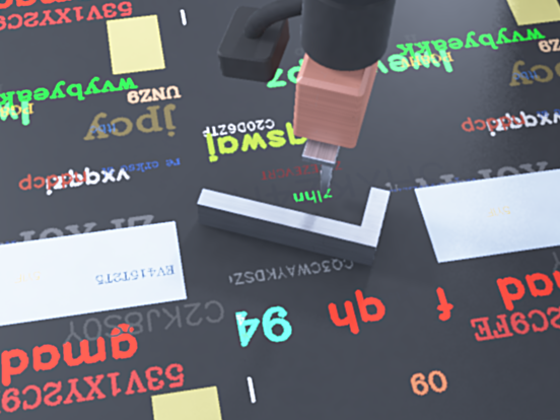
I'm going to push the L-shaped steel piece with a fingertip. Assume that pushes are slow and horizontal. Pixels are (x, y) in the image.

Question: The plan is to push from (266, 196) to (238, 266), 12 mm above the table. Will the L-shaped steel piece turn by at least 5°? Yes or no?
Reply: Yes

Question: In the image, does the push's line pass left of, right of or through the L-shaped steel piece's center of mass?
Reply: Left of it

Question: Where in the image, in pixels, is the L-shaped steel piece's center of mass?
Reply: (305, 225)

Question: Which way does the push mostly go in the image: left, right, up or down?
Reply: down
